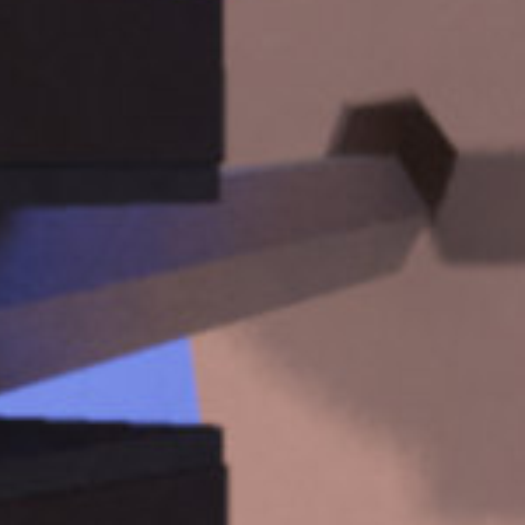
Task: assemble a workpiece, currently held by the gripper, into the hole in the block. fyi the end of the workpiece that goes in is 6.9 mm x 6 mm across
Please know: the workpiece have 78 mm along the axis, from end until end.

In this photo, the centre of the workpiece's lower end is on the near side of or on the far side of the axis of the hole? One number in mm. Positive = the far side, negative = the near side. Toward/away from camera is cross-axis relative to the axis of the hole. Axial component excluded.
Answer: -0.4
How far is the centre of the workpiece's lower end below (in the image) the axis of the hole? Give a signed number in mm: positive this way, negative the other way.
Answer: 2.6
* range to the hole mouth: 13.4 cm
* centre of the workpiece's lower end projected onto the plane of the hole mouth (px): (399, 211)
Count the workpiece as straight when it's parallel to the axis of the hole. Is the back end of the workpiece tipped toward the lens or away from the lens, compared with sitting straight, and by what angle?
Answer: Toward the lens, 11°
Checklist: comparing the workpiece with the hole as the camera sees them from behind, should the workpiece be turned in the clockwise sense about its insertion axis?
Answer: No
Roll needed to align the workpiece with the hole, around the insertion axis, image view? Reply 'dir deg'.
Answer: ccw 8
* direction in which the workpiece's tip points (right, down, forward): [0.09, -0.02, 1.00]
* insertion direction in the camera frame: [0.28, -0.01, 0.96]
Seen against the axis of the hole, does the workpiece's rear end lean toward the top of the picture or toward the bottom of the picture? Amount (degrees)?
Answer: down, 2°
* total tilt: 11°
